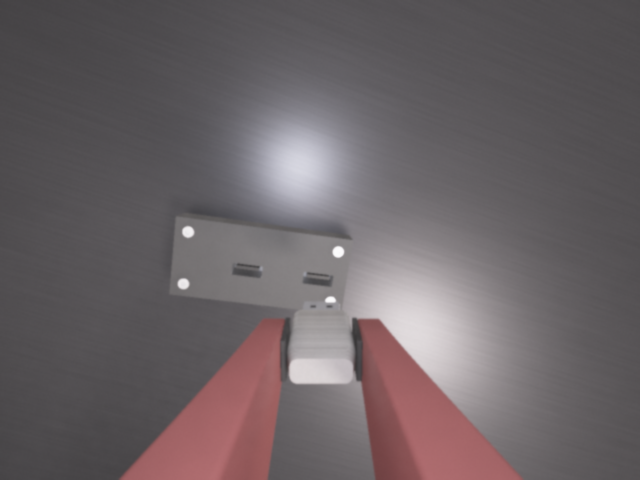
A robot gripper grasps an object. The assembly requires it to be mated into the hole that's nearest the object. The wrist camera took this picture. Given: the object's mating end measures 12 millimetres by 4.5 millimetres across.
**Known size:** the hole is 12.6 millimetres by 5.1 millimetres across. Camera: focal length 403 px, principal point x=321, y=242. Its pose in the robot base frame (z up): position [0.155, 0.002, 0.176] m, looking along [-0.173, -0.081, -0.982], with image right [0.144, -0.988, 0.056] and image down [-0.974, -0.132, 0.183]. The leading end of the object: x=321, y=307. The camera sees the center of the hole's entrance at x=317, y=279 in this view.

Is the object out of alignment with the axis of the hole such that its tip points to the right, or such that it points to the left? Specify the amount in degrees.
Right, 3 degrees

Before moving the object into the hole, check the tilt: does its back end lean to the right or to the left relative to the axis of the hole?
Left

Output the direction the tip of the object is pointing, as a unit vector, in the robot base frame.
[0.00, -0.06, -1.00]

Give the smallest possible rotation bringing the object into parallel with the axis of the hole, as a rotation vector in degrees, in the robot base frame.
[3, 0, 0]

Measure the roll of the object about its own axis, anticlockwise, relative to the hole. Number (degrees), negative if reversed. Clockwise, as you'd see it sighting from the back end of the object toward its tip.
8

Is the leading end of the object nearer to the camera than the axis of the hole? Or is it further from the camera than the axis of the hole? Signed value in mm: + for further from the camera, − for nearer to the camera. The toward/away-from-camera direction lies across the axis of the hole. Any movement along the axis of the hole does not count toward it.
1
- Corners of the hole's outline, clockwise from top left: x=303, y=271, x=333, y=275, x=331, y=287, x=302, y=283
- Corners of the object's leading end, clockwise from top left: x=303, y=301, x=338, y=301, x=338, y=313, x=303, y=313
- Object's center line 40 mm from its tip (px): x=321, y=362
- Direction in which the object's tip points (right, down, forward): [0.00, -0.17, 0.98]
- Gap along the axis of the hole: 32 mm
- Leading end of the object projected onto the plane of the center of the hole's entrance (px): x=316, y=281
